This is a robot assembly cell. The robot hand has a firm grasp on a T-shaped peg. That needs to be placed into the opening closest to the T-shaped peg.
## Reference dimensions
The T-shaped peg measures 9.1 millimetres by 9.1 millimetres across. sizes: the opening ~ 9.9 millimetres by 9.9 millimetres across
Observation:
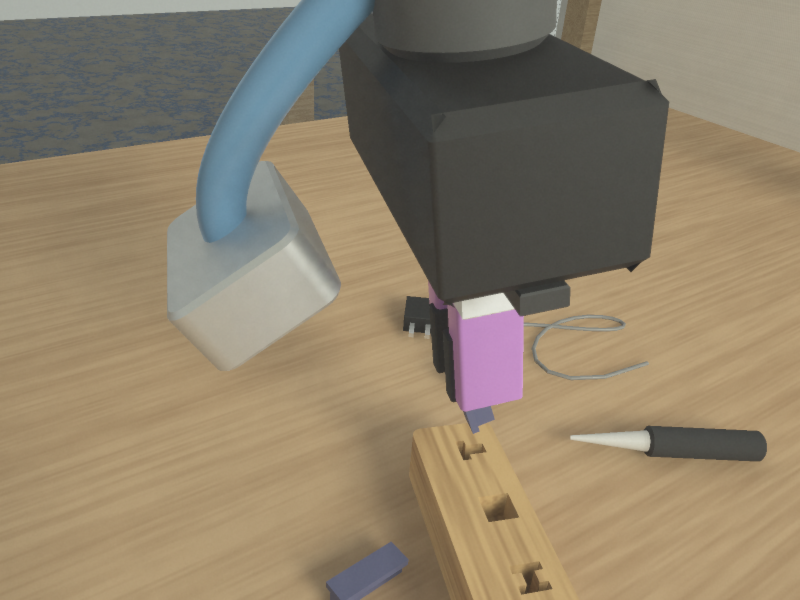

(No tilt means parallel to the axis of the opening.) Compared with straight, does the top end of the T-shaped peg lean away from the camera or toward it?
toward

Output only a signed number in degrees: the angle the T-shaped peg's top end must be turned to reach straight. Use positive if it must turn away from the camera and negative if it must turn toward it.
8

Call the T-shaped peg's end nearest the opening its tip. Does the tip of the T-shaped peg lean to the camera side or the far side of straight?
It leans to the far side, by 8°.

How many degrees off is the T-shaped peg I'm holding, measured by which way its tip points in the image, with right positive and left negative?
19°

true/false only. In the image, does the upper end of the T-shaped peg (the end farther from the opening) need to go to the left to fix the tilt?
false

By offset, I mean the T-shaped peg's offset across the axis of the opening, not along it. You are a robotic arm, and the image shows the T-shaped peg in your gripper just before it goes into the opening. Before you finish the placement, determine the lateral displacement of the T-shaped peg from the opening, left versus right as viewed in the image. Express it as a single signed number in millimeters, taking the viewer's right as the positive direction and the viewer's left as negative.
+1.5 mm

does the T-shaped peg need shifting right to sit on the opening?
no

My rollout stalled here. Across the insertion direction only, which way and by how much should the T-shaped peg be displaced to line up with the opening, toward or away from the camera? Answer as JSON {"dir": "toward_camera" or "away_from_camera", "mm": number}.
{"dir": "away_from_camera", "mm": 4.2}
